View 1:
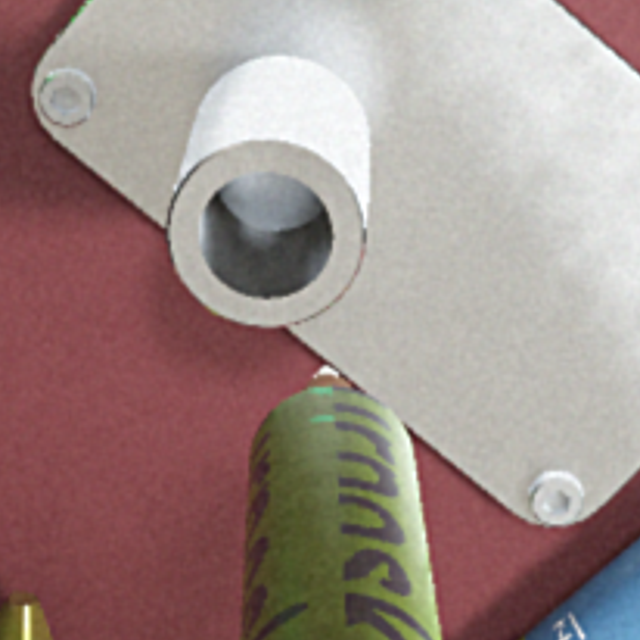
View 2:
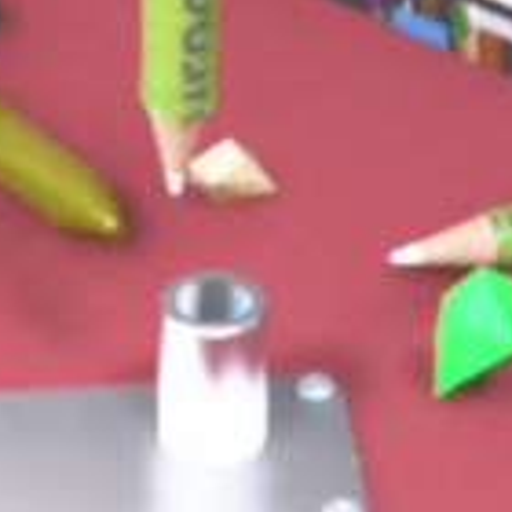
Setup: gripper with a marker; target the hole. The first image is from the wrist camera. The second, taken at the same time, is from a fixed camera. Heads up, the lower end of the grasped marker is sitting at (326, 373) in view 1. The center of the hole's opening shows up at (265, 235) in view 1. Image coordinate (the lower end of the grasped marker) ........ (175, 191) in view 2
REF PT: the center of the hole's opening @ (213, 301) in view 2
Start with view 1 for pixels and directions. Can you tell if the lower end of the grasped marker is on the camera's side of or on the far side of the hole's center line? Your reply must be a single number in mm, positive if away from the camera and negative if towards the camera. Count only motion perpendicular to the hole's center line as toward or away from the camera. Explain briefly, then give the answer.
View 1: leading end at (326, 373), hole at (265, 235)
View 2: leading end at (175, 191), hole at (213, 301)
Let g be the gap along the axis, d the offset away from view 1's camera, and s the offset to the right in view 1
s ≈ 7.5 mm
In view 1 it looks 11.8 mm out along the axis: 0.34 g + 0.94 d - 0.05 s = 11.8
In view 2 it looks 20.9 mm out along the axis: 0.81 g + 0.44 d - 0.39 s = 20.9
Solving: g = 27.8 mm, d = 2.9 mm
Answer: 2.9
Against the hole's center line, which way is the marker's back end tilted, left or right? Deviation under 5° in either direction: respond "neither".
neither
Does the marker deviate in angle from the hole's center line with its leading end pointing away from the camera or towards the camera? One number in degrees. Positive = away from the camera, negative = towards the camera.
4
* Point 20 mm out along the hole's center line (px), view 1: (254, 306)
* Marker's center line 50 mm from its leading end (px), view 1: (338, 610)
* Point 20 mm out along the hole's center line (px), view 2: (214, 217)
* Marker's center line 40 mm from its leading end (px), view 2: (180, 19)
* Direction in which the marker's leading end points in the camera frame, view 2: [-0.07, 0.74, 0.67]
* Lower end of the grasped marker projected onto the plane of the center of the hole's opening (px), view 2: (175, 309)
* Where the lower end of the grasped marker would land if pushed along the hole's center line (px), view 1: (333, 267)
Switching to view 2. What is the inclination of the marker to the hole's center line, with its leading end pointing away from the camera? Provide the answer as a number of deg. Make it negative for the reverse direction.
5
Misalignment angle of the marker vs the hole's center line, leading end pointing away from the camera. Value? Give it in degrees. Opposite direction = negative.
5
